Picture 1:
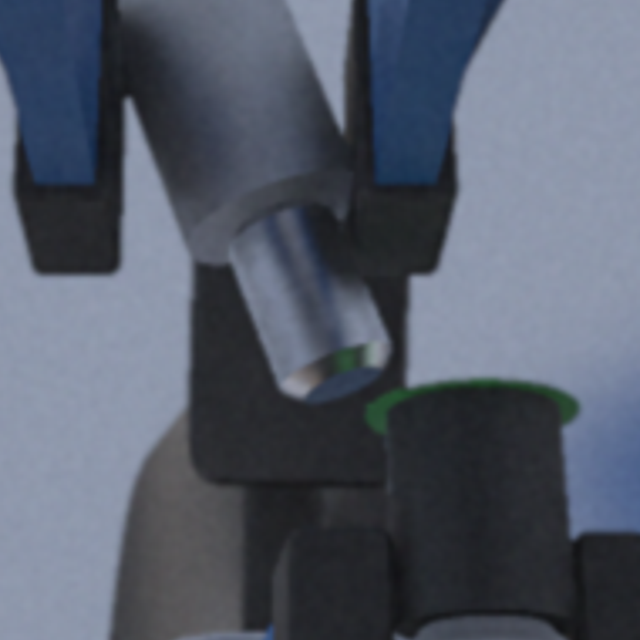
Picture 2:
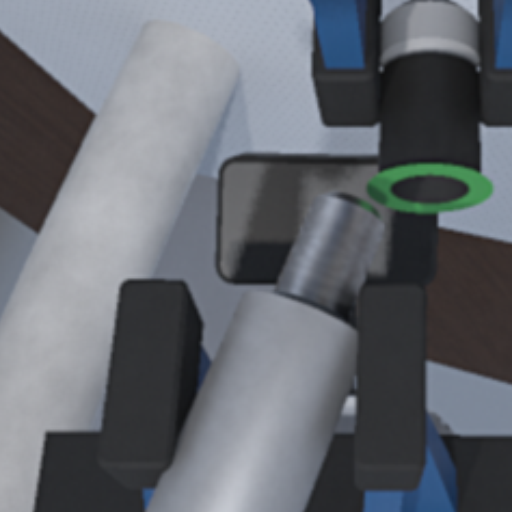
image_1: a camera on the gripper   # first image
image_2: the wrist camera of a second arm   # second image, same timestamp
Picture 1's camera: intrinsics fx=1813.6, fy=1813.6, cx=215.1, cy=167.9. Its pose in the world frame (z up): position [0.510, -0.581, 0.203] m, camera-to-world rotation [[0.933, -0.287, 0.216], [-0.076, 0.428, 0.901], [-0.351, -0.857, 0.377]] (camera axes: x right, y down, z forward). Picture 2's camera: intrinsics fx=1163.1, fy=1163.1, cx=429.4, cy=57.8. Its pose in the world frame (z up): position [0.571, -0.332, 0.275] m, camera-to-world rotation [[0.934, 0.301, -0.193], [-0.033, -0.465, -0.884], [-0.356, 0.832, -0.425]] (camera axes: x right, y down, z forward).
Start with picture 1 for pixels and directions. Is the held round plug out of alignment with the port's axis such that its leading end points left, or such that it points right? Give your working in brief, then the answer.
Leading end at (342, 384)
30 mm back along its center line: (205, 43)
If it were straight, that would be at (332, 30)
The difference has a component of 125.2 px left
At about 12.46 px/mm, that's 125.2 / 12.46 = 10.0 mm
Its back end leans asin(10.0 / 30) = 19° that way, so its leading end points right
So: Right

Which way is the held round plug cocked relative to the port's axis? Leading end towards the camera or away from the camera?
Away

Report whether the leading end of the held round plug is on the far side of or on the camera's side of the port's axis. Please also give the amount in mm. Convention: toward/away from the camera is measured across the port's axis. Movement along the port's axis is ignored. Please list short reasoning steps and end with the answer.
Leading end at (342, 384), port at (472, 414)
Gap along the axis ≈ 3.6 mm
Pushed straight in, it lands at (343, 431)
Its miss has a component of 13.6 px away from the camera
Scale that way ≈ 4.37 px/mm
Offset = 13.6 / 4.37 = 3.1 mm
So: 3.1 mm to the far side

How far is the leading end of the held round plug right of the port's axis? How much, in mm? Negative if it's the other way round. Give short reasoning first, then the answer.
Leading end at (342, 384), port at (472, 414)
Gap along the axis ≈ 3.6 mm
Pushed straight in, it lands at (343, 431)
Its miss has a component of 129.5 px left
Scale that way ≈ 14.07 px/mm
Offset = 129.5 / 14.07 = 9.2 mm
So: -9.2
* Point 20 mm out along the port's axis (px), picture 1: (457, 159)
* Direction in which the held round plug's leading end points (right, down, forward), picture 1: [0.34, 0.86, -0.39]
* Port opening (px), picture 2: (429, 189)
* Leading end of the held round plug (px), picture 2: (353, 204)
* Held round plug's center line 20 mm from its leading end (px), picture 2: (282, 373)
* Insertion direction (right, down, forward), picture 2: [0.00, -0.88, 0.48]
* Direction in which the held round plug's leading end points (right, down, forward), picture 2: [0.34, -0.83, 0.43]
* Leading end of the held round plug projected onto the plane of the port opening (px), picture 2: (354, 174)
